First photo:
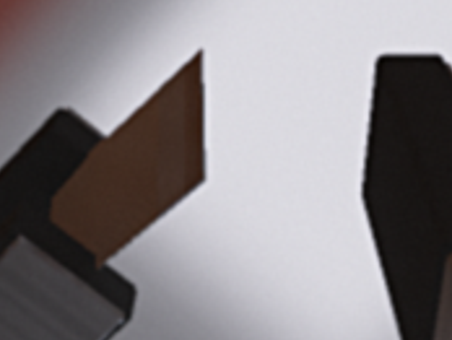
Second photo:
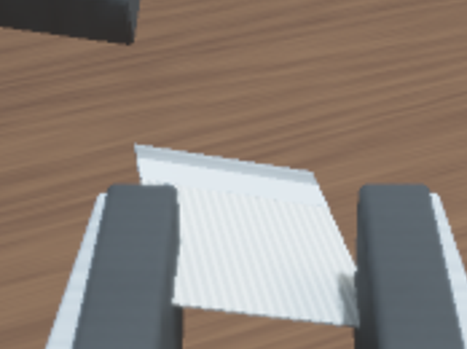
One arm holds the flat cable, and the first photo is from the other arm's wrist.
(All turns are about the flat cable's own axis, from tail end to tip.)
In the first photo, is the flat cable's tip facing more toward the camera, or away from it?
toward

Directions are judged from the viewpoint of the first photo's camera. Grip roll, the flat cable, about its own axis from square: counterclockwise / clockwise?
counterclockwise

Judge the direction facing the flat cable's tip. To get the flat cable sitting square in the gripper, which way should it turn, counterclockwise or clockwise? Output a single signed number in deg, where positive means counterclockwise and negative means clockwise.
-15

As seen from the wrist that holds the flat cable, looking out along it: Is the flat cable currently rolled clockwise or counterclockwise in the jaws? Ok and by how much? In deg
15° clockwise

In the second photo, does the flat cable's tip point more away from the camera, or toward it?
away
